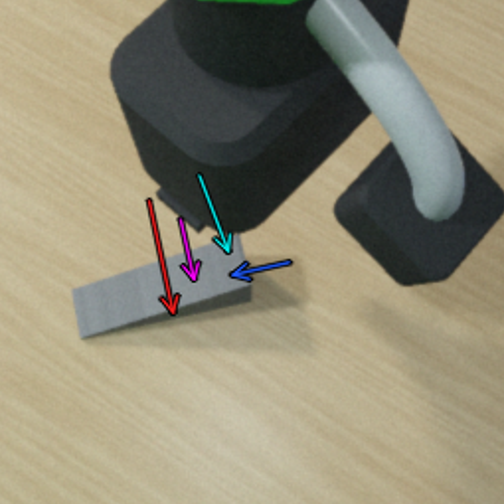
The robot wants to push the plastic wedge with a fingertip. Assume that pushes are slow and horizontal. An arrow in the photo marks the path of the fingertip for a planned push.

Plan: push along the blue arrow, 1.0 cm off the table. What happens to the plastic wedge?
It slides along with almost no turn.
